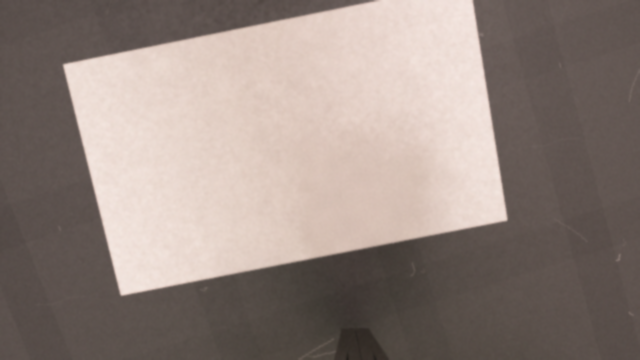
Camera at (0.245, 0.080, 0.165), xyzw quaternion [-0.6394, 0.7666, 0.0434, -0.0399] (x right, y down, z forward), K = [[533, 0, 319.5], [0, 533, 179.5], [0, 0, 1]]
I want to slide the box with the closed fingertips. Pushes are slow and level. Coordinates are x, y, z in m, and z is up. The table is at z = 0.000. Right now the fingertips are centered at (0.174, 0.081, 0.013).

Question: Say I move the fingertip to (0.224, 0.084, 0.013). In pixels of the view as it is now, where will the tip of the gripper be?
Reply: (314, 192)

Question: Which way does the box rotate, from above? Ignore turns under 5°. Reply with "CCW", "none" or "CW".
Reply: none
